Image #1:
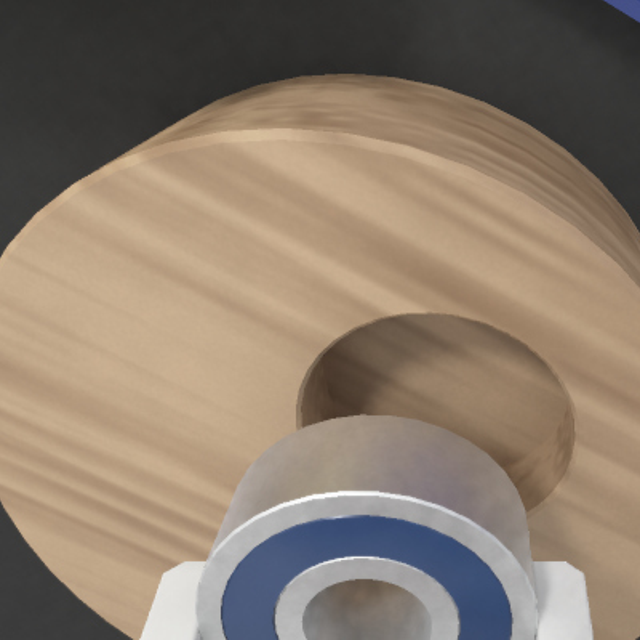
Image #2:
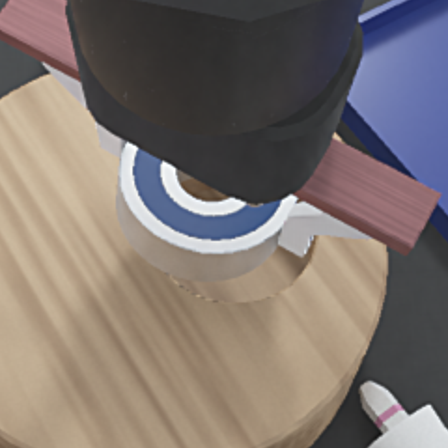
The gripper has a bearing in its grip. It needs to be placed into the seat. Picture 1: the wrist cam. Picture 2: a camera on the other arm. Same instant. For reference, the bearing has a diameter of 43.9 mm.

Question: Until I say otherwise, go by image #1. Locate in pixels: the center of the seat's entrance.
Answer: (435, 435)

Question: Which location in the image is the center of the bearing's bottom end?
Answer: (379, 537)

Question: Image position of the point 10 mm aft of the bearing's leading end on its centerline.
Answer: (371, 595)

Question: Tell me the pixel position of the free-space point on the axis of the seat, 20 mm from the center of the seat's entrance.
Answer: (416, 534)

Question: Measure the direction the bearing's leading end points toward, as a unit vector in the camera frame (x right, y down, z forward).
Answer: [0.00, -0.40, 0.92]

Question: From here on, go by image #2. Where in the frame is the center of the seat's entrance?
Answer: (233, 227)

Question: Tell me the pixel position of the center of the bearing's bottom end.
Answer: (201, 205)

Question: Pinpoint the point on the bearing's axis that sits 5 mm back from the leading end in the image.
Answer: (204, 194)

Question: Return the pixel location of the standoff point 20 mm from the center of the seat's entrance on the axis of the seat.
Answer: (237, 186)

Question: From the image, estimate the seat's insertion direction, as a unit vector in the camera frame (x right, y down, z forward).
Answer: [0.02, 0.48, 0.88]

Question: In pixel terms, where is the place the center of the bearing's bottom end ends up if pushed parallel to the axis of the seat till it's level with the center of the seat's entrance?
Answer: (200, 235)

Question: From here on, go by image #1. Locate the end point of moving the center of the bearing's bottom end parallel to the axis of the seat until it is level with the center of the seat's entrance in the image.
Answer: (397, 464)

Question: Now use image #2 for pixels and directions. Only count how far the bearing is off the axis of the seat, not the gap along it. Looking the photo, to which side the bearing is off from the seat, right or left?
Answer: Left

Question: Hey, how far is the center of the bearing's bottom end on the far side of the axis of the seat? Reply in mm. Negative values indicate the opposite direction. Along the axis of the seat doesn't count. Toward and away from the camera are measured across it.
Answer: -3.4

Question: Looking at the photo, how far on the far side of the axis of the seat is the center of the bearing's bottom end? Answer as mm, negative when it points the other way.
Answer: -3.4

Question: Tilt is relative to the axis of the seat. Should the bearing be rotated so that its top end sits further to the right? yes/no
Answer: no

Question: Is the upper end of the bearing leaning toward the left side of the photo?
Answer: No

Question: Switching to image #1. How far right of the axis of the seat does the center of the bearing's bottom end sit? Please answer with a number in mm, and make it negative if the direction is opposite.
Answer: -5.1
